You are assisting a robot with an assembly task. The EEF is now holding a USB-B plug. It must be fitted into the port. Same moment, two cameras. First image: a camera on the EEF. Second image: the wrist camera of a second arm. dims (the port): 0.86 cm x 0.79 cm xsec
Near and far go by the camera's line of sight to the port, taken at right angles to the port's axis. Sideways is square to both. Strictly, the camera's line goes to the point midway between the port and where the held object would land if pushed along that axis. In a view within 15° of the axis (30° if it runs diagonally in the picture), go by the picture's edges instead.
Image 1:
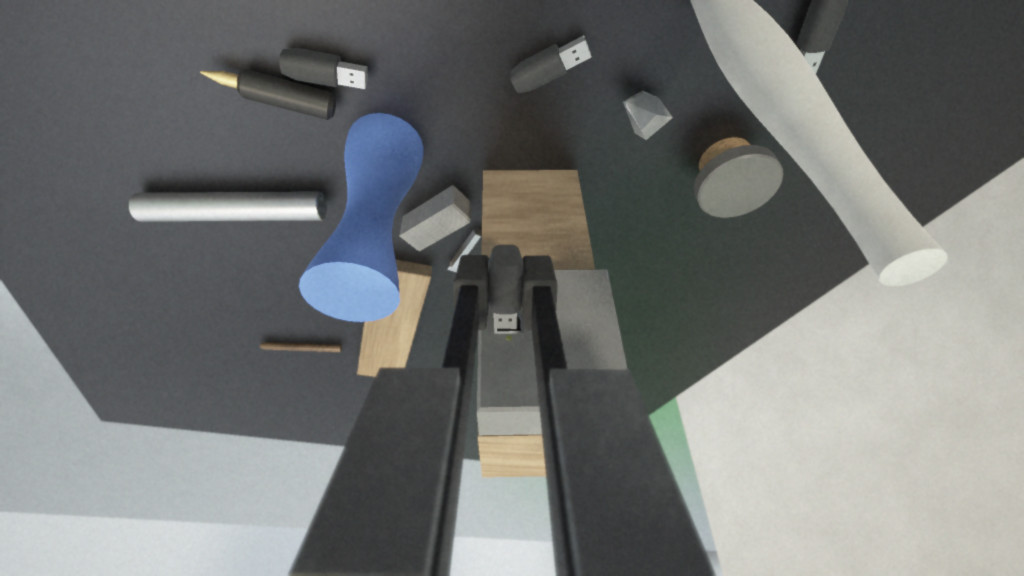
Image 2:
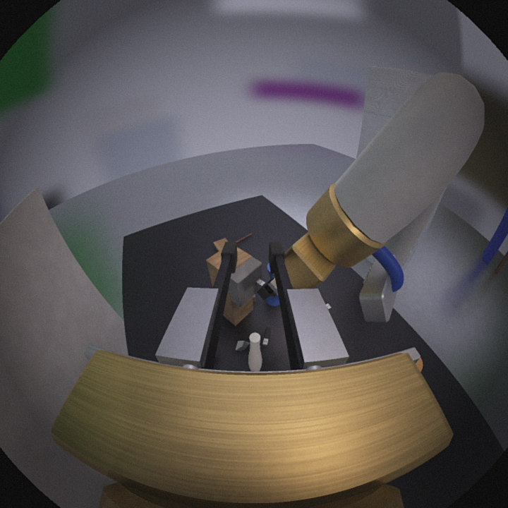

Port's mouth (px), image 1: x=508, y=322
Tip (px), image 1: x=505, y=320
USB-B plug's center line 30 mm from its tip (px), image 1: x=505, y=266
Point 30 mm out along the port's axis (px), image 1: x=509, y=268
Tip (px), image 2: x=258, y=282
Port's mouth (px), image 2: x=257, y=282
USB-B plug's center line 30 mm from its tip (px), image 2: x=273, y=292
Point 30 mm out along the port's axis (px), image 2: x=272, y=292
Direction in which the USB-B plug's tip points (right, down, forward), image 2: [-0.75, -0.44, 0.50]
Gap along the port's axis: 0.2 mm
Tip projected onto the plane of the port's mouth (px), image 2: x=257, y=282
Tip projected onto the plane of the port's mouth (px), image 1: x=505, y=320

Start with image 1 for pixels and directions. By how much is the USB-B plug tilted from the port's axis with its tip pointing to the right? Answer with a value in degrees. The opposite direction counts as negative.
0

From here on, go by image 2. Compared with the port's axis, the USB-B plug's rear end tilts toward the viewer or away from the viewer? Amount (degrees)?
0°
